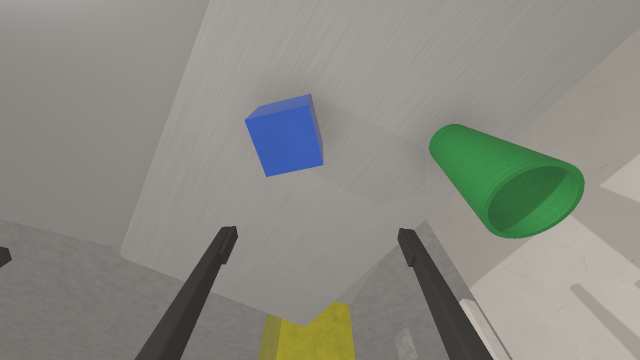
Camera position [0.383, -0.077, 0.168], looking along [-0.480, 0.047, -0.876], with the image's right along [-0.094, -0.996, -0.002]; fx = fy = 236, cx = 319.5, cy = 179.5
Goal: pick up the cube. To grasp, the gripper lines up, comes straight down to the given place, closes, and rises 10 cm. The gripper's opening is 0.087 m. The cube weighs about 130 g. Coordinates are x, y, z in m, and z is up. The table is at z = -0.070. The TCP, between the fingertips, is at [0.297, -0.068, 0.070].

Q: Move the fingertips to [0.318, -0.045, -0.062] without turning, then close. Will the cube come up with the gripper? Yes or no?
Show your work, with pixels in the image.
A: Open fingertips: [250, 127] and [337, 128]
Their height above the table: 0.008 m
Way in: clear.
The fingers overlap it by 0.044 m from their tips.
Width at the pads: 0.055 m
Once gripped, the pads press on it about 15° from head-on.
Weight: about 130 g
Center of mass: [289, 133], 0.001 m horizontally from the middle of where it's gripped
The pads can hold that.
Answer: Yes

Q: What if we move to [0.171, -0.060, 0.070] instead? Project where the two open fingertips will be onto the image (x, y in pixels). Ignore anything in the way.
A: [269, 353] and [378, 354]

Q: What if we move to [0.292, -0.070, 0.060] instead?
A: [249, 225] and [397, 227]

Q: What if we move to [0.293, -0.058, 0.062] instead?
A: [227, 228] and [377, 230]

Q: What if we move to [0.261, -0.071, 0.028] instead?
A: [271, 229] and [384, 231]
